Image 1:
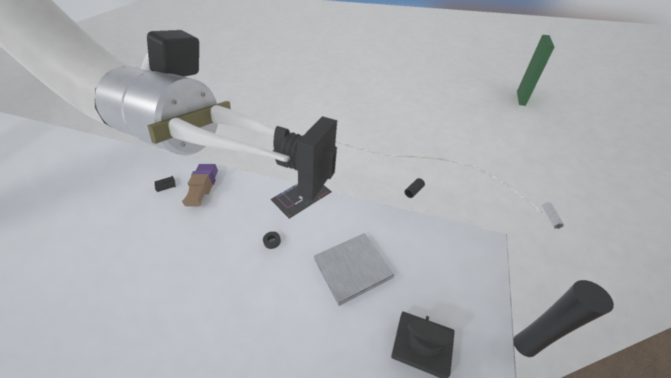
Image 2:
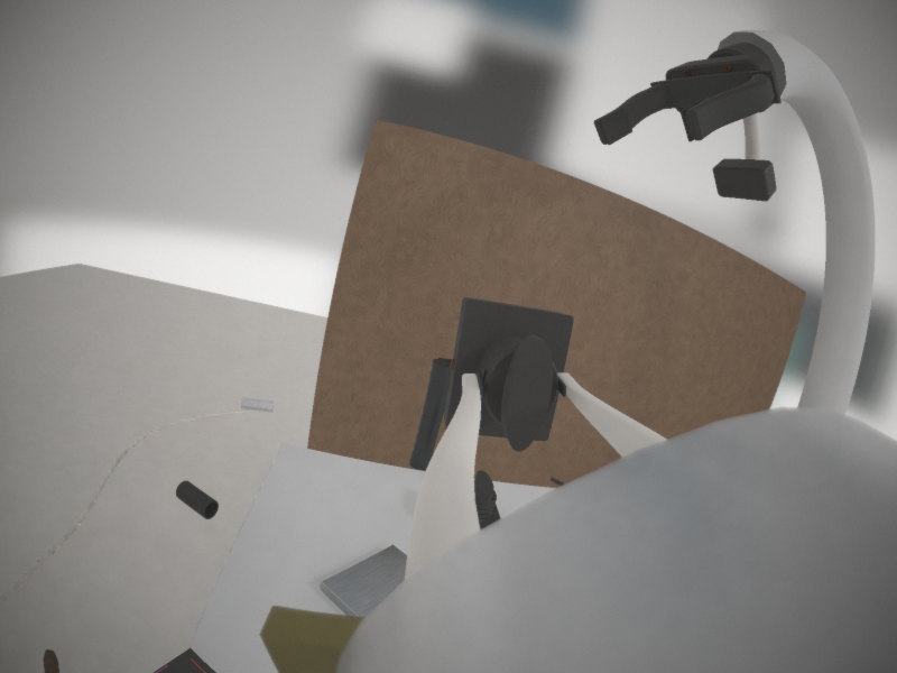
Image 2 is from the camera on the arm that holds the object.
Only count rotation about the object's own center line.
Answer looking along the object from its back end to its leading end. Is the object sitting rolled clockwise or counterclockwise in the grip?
clockwise
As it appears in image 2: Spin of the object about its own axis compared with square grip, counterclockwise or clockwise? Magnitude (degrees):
9 degrees clockwise
